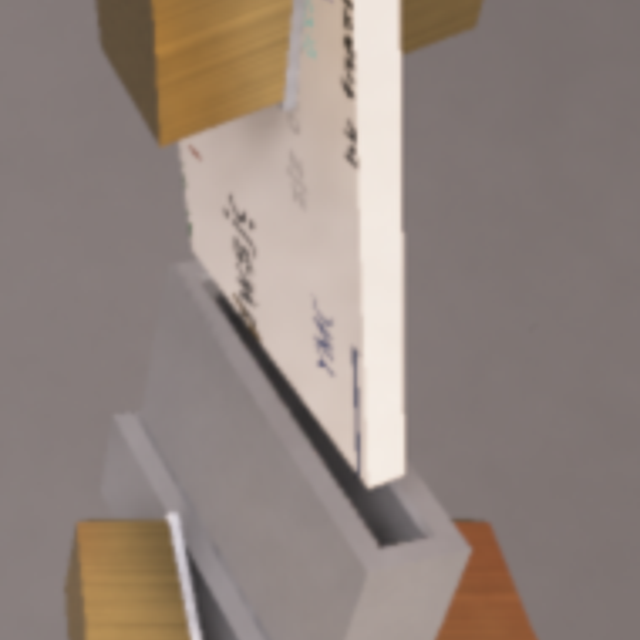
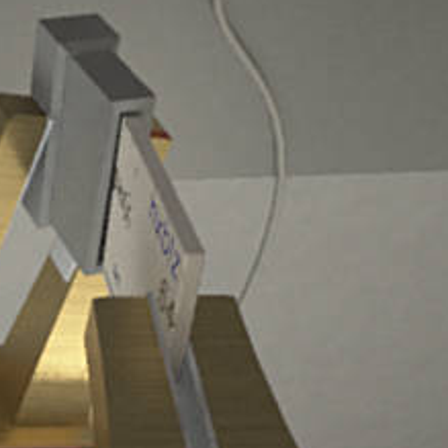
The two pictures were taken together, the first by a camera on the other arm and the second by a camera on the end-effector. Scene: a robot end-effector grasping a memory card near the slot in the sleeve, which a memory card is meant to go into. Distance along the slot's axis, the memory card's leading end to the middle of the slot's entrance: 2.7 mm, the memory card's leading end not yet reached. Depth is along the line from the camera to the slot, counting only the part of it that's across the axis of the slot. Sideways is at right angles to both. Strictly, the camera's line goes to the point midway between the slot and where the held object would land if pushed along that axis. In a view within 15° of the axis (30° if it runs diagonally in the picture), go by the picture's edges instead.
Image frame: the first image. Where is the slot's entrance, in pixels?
(306, 395)

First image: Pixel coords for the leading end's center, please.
(289, 355)

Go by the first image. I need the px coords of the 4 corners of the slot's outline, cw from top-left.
(202, 277), (242, 269), (427, 533), (381, 543)

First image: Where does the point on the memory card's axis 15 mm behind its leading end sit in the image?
(274, 154)

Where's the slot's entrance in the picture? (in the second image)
(118, 191)

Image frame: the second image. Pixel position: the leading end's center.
(119, 198)

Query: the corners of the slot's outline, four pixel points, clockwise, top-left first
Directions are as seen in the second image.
(121, 113), (141, 110), (115, 262), (97, 264)

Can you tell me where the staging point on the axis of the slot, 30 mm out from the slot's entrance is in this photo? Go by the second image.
(227, 331)

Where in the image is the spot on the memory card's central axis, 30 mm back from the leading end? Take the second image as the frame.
(173, 336)

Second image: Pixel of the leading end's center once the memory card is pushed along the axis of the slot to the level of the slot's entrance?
(111, 187)

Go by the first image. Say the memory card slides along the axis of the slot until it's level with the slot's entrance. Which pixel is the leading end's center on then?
(280, 388)

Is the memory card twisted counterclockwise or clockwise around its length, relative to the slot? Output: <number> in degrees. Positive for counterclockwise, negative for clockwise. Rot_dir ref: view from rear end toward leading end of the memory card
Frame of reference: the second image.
0

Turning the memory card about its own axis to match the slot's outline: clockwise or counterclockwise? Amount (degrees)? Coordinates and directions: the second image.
0°

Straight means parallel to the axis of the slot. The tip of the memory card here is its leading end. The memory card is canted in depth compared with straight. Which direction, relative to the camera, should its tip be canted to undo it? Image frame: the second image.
Toward the camera

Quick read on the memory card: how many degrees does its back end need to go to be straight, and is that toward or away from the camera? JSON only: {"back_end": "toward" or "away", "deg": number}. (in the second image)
{"back_end": "away", "deg": 11}

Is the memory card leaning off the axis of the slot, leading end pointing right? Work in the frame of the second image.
Yes

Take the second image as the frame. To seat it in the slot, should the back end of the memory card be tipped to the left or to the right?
right

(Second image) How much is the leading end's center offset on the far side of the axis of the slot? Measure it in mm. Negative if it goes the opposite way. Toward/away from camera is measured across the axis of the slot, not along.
-2

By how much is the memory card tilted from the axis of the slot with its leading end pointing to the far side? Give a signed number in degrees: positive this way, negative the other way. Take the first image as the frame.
5

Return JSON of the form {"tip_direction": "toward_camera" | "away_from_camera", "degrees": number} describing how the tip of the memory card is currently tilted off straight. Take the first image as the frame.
{"tip_direction": "away_from_camera", "degrees": 5}
